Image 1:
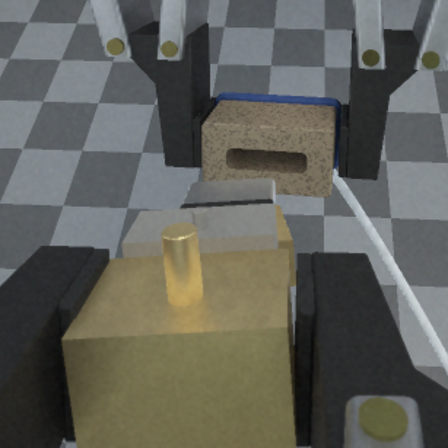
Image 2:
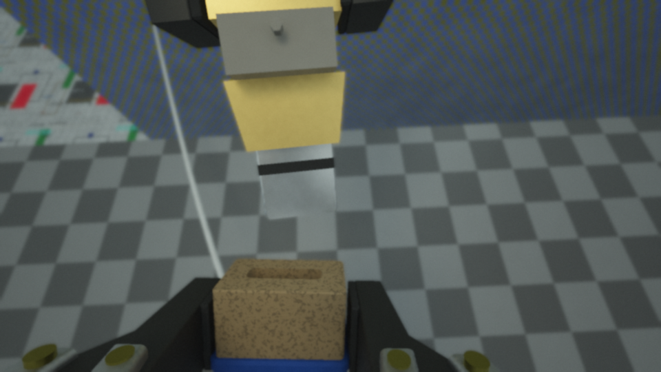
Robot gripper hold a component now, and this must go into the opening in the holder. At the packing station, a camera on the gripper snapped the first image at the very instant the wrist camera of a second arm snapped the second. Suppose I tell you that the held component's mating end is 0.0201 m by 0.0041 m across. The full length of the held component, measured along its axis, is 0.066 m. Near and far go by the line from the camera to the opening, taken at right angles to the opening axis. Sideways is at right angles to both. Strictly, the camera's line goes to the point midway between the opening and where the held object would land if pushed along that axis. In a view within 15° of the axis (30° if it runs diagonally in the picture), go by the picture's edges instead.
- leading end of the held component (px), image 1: [233, 187]
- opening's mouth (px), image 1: [266, 160]
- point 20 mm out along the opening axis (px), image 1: [253, 195]
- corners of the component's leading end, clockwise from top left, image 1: [192, 182], [272, 177], [273, 193], [193, 197]
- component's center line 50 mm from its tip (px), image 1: [200, 318]
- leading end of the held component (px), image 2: [302, 213]
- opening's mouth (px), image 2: [285, 273]
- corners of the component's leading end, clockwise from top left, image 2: [269, 215], [335, 207], [336, 211], [267, 219]
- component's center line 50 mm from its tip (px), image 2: [278, 15]
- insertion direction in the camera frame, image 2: [-0.02, 0.99, 0.17]
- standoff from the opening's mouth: 18.9 mm
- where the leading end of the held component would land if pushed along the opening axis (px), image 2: [301, 275]
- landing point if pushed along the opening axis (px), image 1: [247, 155]
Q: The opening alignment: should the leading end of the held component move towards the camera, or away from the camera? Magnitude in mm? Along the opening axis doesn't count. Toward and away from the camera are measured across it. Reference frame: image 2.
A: away, 1.8 mm
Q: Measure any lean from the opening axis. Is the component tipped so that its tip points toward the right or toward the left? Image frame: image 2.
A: Its tip points toward the right.
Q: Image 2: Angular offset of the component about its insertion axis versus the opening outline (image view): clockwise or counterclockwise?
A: counterclockwise
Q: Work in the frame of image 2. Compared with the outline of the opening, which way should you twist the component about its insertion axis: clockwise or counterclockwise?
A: Twist it clockwise.
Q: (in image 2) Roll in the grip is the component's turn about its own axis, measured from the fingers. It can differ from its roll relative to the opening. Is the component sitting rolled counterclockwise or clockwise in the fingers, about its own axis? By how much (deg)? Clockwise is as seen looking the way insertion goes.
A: counterclockwise, 5°
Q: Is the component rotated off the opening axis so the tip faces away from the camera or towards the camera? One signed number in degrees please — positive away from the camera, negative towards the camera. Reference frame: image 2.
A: 3
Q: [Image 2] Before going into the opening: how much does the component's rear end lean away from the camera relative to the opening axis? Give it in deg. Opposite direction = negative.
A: -3
